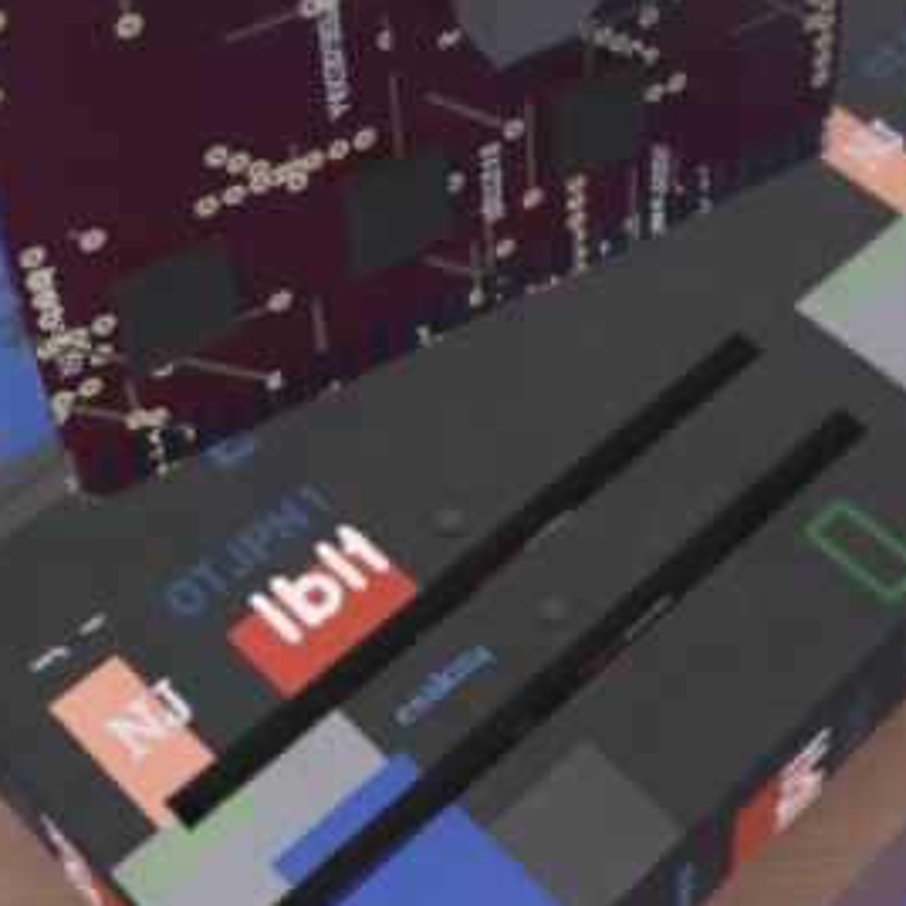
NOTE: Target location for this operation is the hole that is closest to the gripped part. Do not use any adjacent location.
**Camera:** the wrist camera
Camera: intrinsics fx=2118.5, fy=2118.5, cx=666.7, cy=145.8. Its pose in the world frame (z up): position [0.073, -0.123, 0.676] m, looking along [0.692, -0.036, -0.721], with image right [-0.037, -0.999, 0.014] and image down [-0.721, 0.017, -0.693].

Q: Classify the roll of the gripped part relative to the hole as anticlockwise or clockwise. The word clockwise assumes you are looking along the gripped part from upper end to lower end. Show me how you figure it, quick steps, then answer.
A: Across its lower end, its midline runs from x=89, y=497 to x=812, y=150
Matched to the hole, that would run from x=136, y=557 to x=760, y=109
So it's rolled about 12° clockwise
=> Clockwise

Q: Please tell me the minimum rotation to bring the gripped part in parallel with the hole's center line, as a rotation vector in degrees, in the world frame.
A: [0, -2, 0]

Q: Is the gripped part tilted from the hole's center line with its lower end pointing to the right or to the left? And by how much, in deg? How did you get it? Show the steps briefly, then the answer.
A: Lower end at x=480, y=310
20 mm back along its center line: x=464, y=80
If it were straight, that would be at x=463, y=90
The difference has a component of 2.0 px to the right
At about 17.3 px/mm, that's 2.0 / 17.3 = 0.1 mm
Its upper end leans asin(0.1 / 20) = 0° that way
=> 0°

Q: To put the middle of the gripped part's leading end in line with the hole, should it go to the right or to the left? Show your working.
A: Lower end at x=480, y=310, hole at x=489, y=557
Gap along the axis ≈ 27.1 mm
Pushed straight in, it lands at x=498, y=543
Its miss has a component of 10.1 px to the right
Scale that way ≈ 13.63 px/mm
Offset = 10.1 / 13.63 = 0.7 mm
=> Left

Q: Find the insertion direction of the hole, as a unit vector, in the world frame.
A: [0.00, 0.00, -1.00]

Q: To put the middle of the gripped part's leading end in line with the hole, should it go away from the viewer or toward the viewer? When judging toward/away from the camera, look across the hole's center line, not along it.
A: Toward

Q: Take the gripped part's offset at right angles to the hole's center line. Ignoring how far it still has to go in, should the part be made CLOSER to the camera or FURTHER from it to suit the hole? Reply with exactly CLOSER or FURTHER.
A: CLOSER

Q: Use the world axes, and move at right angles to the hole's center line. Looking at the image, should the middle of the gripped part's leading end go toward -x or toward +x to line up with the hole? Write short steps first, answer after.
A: Move to the right ≈ -0.7 mm, along [0.09, -1.00, 0.00]
Move away from the viewer ≈ -1.1 mm, along [1.00, 0.09, 0.00]
x: -0.7 × 0.09 + -1.1 × 1.0 = -1.2 mm
=> -x

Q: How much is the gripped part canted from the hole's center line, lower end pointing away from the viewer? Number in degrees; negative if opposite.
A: -2
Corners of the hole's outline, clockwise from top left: x=161, y=802, x=737, y=330, x=765, y=351, x=189, y=832
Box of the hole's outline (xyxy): [161, 330, 765, 832]
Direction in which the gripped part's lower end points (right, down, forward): [-0.01, 0.72, 0.69]
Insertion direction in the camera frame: [-0.01, 0.69, 0.72]
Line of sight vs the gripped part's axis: 42°
